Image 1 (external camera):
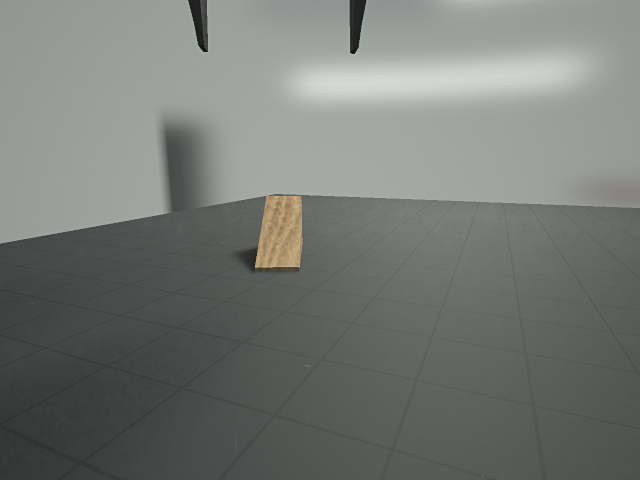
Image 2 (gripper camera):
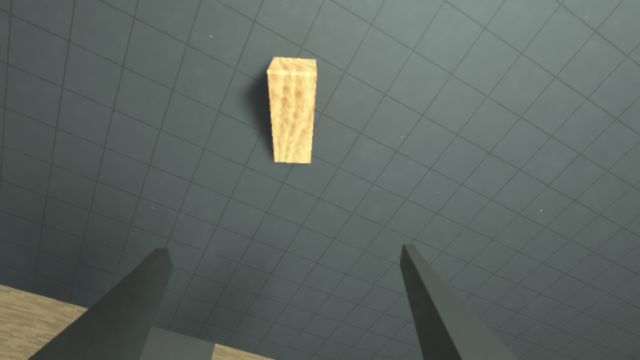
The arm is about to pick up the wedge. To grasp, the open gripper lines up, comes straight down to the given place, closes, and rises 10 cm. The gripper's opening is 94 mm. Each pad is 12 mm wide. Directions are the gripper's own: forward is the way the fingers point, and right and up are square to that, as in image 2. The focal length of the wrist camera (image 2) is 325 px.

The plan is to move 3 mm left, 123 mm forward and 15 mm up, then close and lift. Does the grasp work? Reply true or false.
true

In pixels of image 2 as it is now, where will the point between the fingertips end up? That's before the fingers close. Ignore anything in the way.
[291, 116]

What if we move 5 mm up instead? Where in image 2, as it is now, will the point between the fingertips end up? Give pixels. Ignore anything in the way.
[286, 246]

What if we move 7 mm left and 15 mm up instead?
[267, 226]

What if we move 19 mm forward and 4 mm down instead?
[289, 232]

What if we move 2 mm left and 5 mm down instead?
[282, 264]

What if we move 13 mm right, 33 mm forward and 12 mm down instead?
[317, 227]

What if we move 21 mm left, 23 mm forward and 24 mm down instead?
[250, 258]

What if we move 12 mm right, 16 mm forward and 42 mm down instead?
[316, 294]
